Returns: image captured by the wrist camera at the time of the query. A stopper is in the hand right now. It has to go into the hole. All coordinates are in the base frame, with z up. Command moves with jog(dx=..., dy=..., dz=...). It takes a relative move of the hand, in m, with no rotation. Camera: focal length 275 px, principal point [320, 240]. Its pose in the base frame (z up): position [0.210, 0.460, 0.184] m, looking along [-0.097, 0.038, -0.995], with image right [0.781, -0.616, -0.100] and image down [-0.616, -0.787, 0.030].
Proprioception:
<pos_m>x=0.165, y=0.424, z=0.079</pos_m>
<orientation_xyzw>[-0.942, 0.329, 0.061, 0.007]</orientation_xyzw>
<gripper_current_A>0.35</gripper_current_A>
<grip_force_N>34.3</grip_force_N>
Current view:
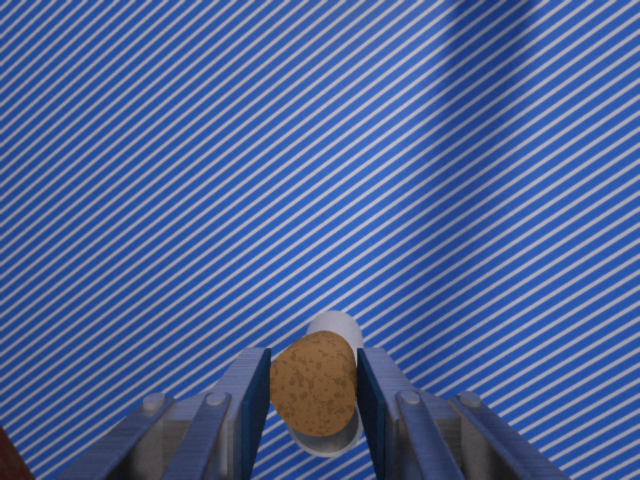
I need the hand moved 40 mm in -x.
jog(dx=-0.040, dy=0.000, dz=0.000)
